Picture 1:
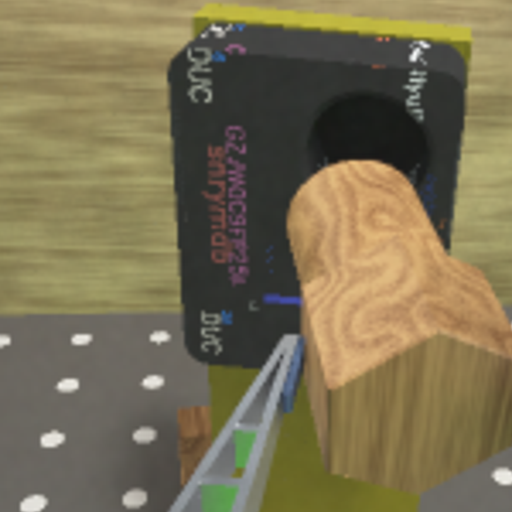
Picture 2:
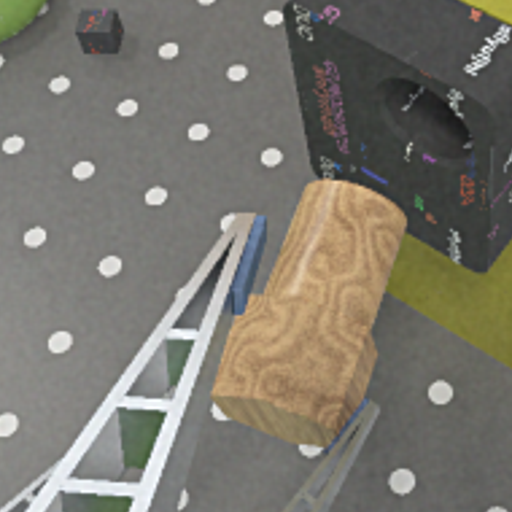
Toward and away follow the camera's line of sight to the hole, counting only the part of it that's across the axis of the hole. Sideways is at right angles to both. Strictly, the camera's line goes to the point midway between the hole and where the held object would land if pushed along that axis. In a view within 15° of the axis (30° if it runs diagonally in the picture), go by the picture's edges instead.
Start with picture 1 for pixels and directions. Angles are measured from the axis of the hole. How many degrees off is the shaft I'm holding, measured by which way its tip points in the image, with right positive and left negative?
-18.4°

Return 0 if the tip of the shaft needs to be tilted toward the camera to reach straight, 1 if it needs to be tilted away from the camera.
1

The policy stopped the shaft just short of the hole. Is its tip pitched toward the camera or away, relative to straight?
Its tip is pitched toward the camera.
